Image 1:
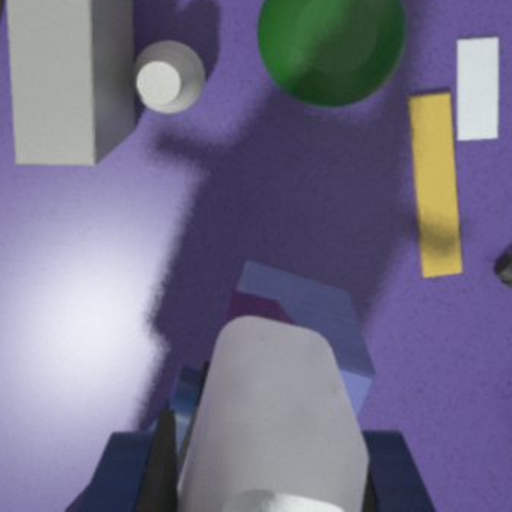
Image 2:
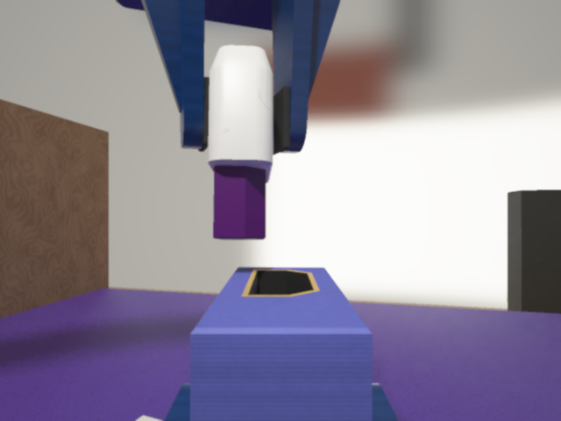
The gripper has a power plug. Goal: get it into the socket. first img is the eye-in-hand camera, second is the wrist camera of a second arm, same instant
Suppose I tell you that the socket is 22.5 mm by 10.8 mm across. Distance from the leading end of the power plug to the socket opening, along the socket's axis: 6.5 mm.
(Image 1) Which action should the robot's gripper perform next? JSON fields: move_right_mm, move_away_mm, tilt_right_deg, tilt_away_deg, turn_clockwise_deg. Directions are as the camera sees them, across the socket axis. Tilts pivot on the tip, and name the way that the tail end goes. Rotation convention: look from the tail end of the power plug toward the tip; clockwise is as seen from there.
{"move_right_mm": 3.6, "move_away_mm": 16.9, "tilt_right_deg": -2, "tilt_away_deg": 5, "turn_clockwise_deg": 4}
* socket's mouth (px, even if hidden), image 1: (275, 451)
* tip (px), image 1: (249, 374)
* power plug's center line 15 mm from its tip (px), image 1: (251, 435)
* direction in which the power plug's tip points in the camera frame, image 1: [-0.03, -0.11, 0.99]
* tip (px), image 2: (241, 239)
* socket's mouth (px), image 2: (281, 280)
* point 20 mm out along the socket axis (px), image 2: (281, 174)
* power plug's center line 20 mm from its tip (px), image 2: (242, 153)
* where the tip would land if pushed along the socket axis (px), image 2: (241, 267)
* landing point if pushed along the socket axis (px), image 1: (249, 349)
